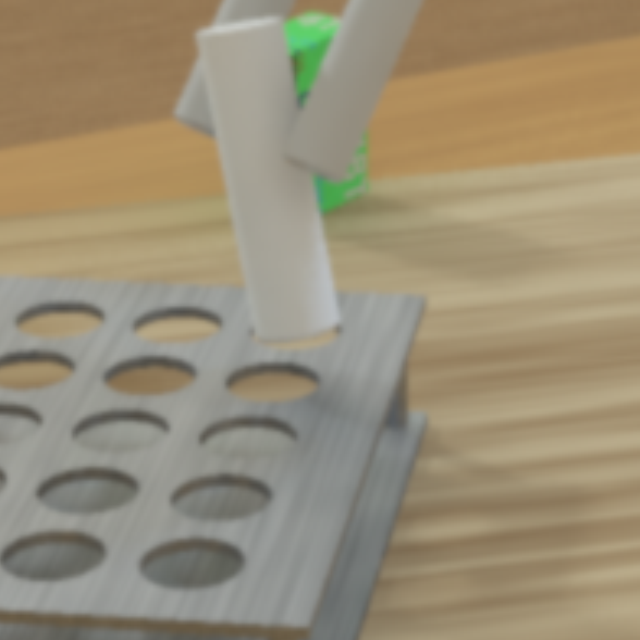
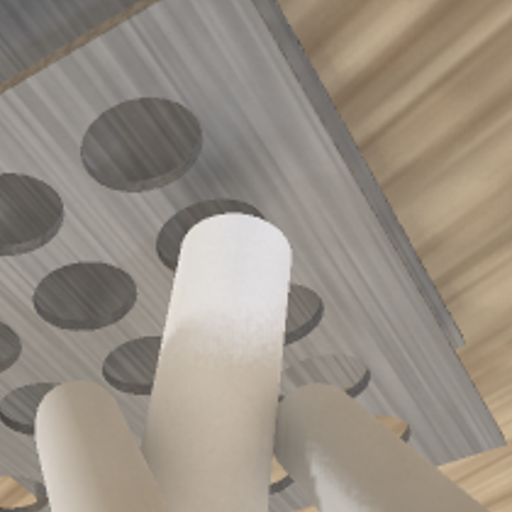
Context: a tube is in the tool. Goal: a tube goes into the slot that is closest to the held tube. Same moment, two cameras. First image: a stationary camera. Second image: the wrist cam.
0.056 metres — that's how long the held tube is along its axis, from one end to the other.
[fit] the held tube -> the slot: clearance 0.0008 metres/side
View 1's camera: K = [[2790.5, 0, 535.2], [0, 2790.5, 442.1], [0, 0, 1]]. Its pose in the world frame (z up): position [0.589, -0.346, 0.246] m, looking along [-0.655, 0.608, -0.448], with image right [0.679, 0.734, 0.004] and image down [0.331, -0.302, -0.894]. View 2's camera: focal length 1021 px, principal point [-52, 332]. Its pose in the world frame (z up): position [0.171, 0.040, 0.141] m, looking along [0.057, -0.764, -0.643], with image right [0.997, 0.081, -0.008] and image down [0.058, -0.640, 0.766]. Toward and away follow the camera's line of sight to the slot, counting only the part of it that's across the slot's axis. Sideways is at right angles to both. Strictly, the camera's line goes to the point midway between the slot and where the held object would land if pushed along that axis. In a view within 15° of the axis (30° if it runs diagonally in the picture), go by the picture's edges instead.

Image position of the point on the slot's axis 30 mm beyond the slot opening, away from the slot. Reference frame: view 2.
[246, 395]
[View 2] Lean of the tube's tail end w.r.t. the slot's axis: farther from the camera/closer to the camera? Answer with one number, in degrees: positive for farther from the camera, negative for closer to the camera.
-8
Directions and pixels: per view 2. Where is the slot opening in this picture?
[212, 239]
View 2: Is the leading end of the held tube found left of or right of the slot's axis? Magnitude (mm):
3.0 mm right
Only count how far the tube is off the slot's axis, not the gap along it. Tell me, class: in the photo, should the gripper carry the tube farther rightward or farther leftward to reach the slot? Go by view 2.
It should carry it farther leftward.
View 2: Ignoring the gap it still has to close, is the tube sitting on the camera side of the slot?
Yes
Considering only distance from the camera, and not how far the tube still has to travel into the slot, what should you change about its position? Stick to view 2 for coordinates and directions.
Move it farther from the camera
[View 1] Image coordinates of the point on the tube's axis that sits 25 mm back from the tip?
[272, 199]
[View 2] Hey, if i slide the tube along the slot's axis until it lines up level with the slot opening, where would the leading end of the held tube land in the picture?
[226, 212]
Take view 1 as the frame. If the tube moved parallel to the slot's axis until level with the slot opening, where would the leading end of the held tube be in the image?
[300, 373]
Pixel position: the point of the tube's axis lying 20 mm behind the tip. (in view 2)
[221, 349]
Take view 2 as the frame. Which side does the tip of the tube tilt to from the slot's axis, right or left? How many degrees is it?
14° right
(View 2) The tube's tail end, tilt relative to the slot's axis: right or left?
Left
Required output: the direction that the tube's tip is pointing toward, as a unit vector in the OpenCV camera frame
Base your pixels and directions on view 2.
[0.28, -0.70, 0.65]
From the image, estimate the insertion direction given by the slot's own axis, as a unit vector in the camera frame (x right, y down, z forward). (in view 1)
[0.00, 0.89, 0.45]
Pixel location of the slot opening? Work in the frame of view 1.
[272, 381]
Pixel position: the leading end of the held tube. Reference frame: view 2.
[235, 251]
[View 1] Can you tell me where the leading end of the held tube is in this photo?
[298, 333]
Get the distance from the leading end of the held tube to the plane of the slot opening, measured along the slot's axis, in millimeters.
8.1
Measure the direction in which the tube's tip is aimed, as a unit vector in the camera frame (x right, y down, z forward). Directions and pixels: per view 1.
[0.17, 0.96, 0.23]
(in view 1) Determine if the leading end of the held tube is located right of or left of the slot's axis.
Right
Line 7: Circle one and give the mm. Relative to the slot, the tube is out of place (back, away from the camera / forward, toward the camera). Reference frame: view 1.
Back, away from the camera, 3.0 mm
